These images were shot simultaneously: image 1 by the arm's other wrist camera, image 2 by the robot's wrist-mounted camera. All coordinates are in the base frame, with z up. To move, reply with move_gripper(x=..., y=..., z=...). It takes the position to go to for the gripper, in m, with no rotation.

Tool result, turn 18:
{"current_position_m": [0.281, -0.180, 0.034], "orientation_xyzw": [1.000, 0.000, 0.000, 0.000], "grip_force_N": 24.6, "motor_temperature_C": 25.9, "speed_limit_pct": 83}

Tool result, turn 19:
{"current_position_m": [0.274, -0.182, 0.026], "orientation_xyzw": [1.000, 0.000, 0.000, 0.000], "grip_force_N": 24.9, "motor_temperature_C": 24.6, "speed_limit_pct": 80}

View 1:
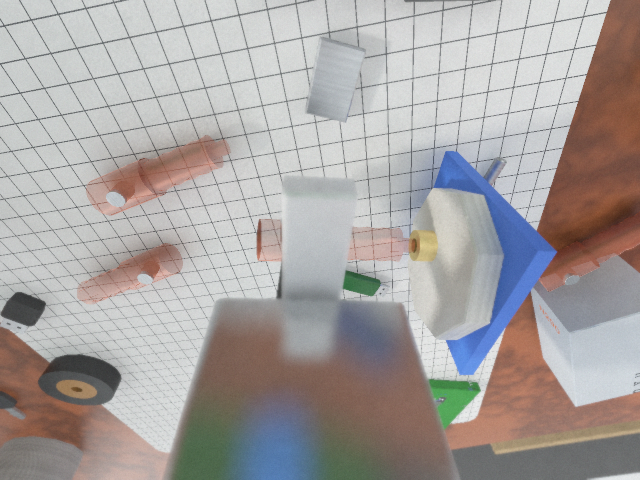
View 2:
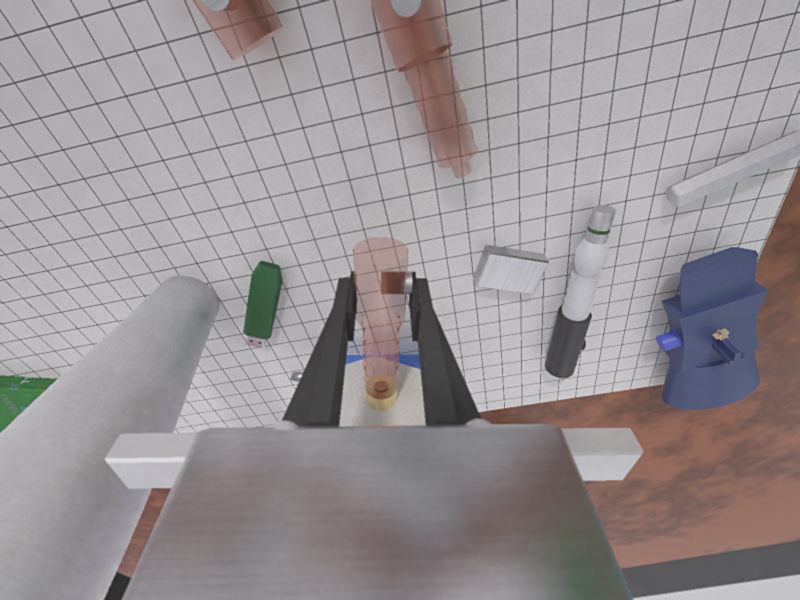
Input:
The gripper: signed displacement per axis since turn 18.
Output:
[-0.007, -0.002, -0.008]

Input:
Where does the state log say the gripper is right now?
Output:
[0.274, -0.182, 0.026]
